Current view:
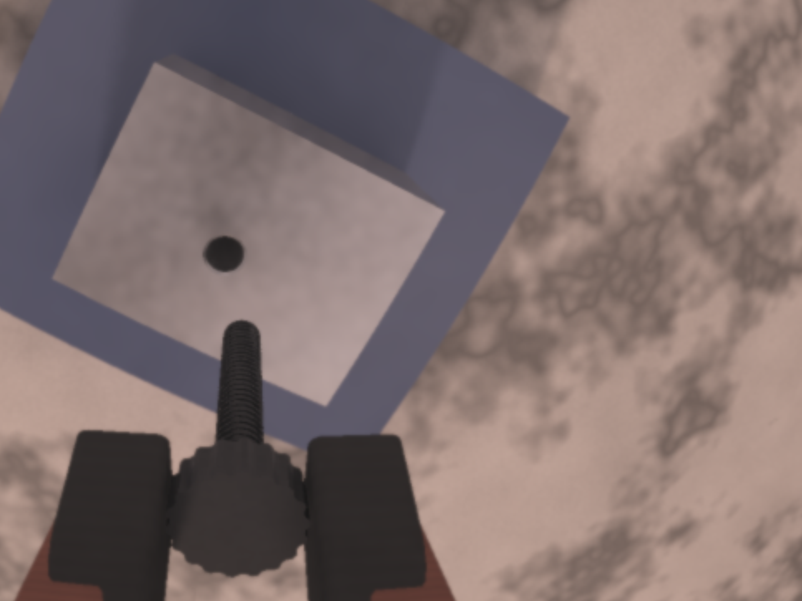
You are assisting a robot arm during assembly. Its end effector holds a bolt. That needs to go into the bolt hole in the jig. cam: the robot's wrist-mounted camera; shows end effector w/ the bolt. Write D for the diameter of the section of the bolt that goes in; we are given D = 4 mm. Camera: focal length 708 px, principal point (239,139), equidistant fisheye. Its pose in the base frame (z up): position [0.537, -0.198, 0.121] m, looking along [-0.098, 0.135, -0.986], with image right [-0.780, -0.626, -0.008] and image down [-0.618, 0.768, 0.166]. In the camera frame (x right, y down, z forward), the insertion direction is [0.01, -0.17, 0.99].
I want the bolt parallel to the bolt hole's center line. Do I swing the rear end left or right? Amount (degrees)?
0°

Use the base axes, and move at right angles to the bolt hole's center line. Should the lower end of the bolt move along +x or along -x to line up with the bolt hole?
+x

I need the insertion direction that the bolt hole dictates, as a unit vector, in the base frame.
[0.00, 0.00, -1.00]

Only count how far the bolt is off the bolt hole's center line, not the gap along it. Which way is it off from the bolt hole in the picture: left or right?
Right

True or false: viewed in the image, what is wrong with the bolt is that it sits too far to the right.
True

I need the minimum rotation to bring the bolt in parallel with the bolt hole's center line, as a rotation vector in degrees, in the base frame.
[0, 0, 0]

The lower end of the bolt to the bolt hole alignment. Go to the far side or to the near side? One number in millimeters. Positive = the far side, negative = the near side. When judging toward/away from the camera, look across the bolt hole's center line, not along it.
-3.9

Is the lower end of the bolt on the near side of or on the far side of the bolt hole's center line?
Far side
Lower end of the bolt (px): (241,335)
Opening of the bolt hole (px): (224,255)
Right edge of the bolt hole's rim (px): (244,256)
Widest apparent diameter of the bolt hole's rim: 38 px
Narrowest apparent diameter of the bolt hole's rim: 36 px
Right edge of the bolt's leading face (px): (260,336)
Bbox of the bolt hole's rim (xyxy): [205, 236, 244, 273]
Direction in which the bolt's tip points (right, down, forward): [0.01, -0.16, 0.99]
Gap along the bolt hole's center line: 14.8 mm
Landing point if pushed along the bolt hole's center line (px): (242,285)
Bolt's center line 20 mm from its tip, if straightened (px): (240,441)
